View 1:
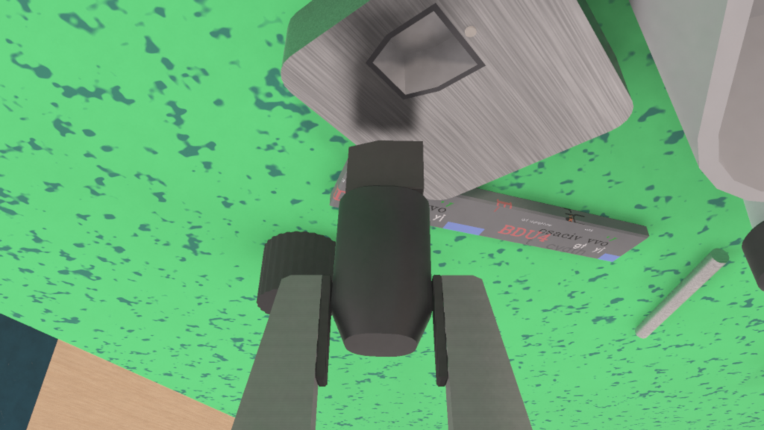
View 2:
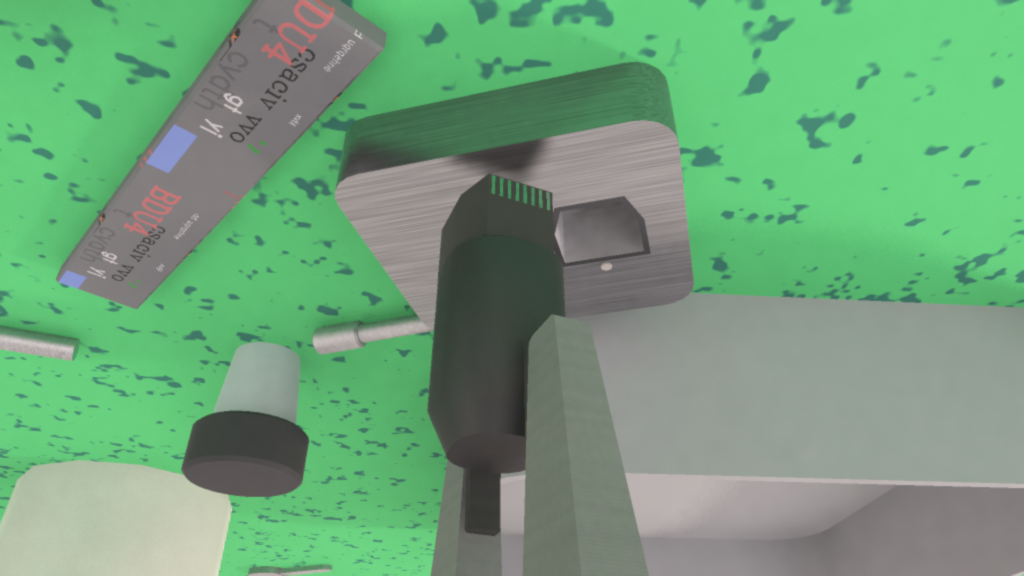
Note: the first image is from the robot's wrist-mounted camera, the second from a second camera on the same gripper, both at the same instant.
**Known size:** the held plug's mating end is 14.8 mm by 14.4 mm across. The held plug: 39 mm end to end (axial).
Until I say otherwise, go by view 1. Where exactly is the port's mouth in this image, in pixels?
(421, 59)
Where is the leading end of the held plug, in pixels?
(385, 162)
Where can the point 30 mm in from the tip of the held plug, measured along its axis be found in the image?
(381, 295)
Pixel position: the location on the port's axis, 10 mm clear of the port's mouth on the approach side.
(424, 98)
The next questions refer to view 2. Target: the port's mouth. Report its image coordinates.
(597, 232)
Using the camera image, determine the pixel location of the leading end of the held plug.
(501, 212)
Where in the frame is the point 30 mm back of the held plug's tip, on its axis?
(498, 386)
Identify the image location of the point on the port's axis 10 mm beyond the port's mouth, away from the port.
(601, 279)
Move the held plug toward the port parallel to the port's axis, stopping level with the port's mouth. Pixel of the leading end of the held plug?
(502, 177)
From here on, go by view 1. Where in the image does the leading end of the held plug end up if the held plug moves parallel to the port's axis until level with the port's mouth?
(385, 136)
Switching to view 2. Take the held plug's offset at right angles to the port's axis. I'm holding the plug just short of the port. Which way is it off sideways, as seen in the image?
Left.
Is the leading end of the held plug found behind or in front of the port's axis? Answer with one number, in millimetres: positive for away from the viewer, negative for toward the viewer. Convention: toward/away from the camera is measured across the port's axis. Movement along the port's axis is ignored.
-15.5
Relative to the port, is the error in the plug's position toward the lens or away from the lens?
Toward the lens
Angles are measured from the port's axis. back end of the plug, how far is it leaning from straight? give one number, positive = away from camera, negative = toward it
-2°
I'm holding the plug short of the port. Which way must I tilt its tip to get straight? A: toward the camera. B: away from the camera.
A
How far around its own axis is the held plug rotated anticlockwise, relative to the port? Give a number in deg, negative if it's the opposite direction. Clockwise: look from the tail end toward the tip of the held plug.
-38
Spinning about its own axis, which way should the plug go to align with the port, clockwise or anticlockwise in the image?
It should go anticlockwise.
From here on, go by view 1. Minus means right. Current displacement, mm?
7.7 mm
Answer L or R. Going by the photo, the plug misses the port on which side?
L
